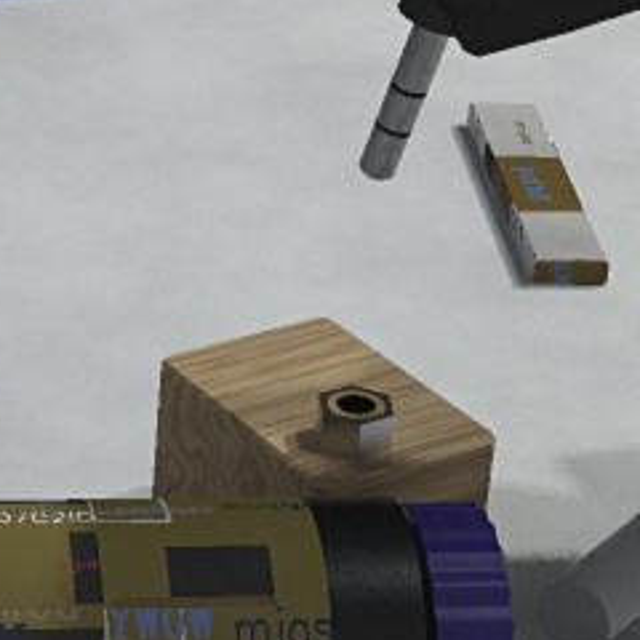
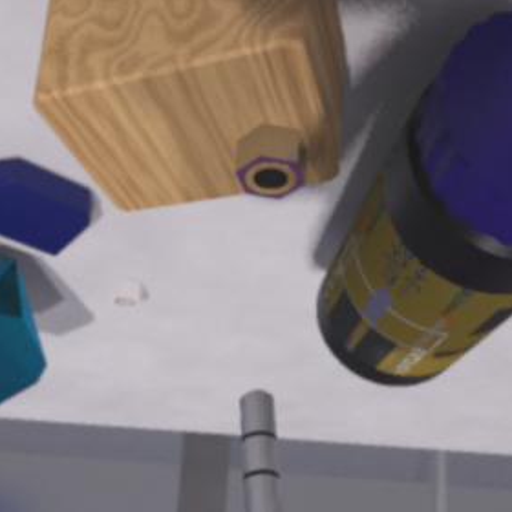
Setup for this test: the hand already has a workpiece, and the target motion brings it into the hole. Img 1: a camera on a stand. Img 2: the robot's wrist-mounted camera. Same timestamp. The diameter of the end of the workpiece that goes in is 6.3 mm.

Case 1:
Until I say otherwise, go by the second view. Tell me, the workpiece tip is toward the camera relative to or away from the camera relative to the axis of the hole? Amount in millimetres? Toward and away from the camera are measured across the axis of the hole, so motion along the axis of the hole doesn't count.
away, 1.1 mm
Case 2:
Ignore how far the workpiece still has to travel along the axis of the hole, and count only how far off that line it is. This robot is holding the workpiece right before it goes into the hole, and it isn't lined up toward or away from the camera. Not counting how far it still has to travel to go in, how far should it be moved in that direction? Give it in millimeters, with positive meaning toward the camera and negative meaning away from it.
+1.1 mm
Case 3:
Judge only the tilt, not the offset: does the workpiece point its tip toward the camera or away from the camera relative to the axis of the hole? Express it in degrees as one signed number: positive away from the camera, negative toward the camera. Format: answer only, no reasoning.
13
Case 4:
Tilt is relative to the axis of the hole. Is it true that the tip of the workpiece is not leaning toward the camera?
Yes
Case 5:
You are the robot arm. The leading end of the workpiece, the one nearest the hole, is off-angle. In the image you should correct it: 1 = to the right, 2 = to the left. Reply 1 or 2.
1
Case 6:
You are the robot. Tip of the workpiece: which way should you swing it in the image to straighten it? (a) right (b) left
a
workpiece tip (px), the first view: (374, 174)
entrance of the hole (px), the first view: (356, 404)
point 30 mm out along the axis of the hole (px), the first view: (372, 252)
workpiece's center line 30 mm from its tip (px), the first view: (436, 17)
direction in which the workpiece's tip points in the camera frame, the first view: [-0.23, 0.81, 0.54]
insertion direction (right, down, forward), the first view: [0.00, 0.87, 0.49]
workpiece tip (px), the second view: (256, 395)
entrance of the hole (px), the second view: (270, 178)
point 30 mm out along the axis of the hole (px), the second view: (261, 319)
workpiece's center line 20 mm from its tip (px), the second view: (262, 495)
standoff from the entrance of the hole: 44.8 mm
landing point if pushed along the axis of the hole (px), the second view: (270, 182)
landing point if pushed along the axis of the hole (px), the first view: (350, 405)
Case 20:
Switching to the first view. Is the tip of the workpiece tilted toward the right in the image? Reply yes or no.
no
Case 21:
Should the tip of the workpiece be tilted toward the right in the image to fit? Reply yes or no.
yes
